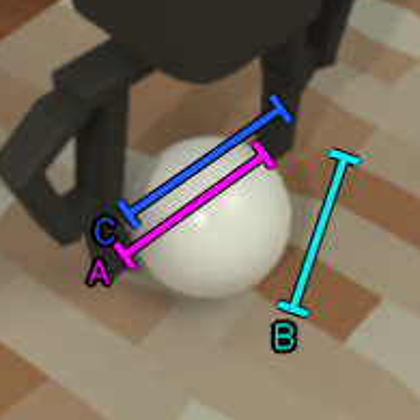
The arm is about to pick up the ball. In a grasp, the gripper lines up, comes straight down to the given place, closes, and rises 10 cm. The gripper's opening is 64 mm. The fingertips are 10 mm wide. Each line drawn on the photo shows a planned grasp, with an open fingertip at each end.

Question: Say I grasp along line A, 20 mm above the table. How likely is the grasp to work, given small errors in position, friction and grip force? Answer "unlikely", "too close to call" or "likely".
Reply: likely
